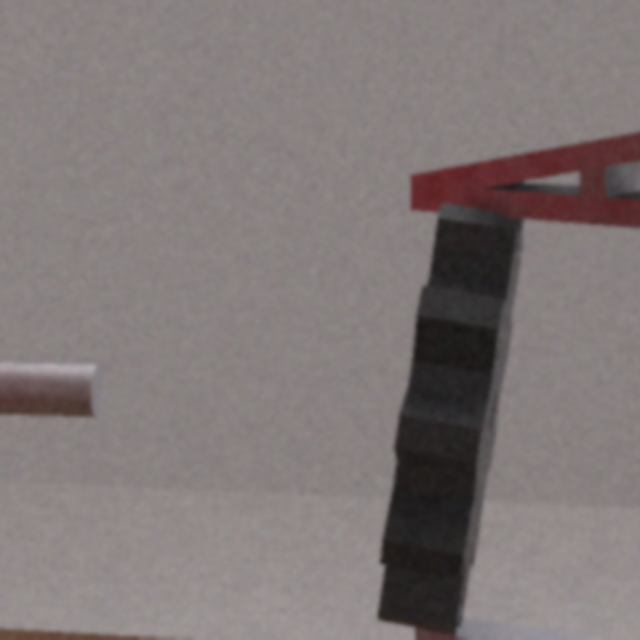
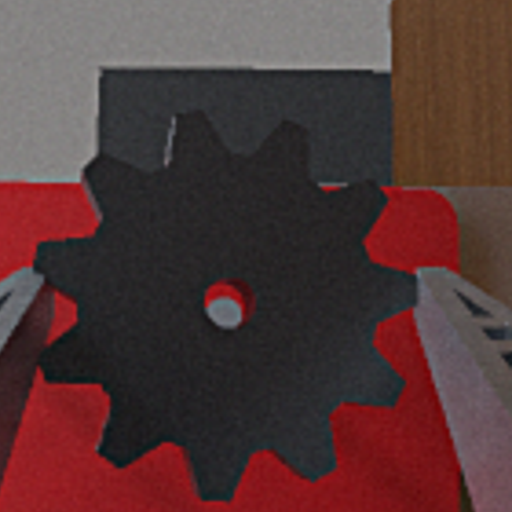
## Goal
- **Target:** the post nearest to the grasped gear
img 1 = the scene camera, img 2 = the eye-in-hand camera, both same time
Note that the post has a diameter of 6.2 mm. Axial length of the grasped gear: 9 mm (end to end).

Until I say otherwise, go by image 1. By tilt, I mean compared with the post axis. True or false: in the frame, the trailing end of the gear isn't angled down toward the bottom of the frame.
False
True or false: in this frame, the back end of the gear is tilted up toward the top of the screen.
False
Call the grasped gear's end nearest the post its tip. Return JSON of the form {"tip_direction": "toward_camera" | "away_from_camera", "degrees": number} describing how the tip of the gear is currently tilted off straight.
{"tip_direction": "toward_camera", "degrees": 2}
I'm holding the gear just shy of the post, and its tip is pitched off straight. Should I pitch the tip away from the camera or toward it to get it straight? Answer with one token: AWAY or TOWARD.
AWAY
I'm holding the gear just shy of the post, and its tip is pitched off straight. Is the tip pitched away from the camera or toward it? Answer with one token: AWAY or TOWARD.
TOWARD
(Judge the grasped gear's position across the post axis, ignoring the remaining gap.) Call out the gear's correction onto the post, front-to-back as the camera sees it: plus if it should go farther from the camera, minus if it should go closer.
+1 mm
